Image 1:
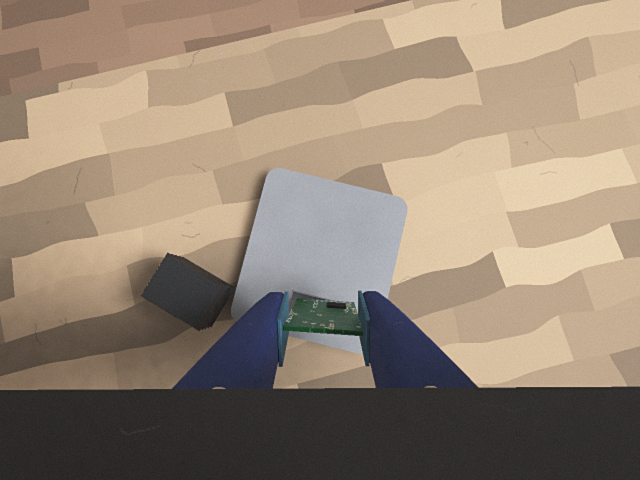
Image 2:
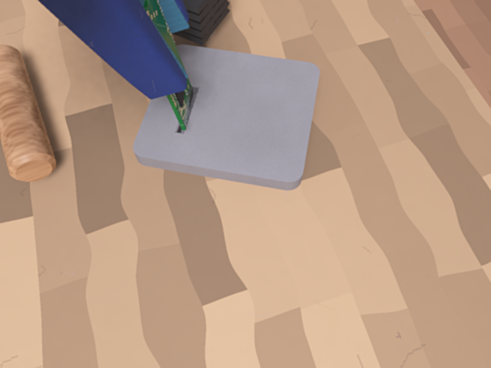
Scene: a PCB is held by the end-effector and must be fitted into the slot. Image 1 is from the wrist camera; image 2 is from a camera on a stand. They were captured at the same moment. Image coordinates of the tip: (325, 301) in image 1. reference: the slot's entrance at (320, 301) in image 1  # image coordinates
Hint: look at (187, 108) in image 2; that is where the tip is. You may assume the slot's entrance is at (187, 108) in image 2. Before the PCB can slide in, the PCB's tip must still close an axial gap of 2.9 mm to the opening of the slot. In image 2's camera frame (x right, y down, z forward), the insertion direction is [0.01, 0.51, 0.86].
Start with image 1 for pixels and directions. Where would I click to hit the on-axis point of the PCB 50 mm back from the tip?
(322, 328)
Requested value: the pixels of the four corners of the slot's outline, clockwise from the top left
(292, 291), (350, 305), (348, 312), (291, 298)
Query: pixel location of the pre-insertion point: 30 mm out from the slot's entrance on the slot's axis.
(321, 303)
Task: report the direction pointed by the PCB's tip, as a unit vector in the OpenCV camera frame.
[0.04, -0.04, 1.00]
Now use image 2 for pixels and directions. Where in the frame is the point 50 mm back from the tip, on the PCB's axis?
(148, 15)
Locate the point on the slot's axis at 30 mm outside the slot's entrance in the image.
(178, 60)
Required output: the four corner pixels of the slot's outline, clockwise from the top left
(192, 85), (198, 86), (183, 132), (176, 131)
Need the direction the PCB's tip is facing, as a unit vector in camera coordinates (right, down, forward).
[0.16, 0.53, 0.83]
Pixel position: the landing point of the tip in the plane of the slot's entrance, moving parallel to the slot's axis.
(188, 112)
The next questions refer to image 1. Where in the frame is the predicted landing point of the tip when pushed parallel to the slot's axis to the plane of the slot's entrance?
(325, 301)
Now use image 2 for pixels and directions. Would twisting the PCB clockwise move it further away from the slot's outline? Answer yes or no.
No
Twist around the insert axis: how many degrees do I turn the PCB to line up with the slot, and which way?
10°, clockwise
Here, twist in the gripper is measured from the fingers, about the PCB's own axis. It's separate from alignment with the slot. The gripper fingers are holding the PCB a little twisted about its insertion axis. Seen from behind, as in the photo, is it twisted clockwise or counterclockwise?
Clockwise
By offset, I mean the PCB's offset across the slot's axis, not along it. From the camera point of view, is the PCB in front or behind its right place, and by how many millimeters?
In front, 2.0 mm
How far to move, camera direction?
2.0 mm away from the camera.
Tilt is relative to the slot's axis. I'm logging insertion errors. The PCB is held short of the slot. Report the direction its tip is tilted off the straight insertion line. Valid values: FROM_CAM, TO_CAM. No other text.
TO_CAM
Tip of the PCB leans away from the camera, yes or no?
No
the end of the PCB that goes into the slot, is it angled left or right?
right
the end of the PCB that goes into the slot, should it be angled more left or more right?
left
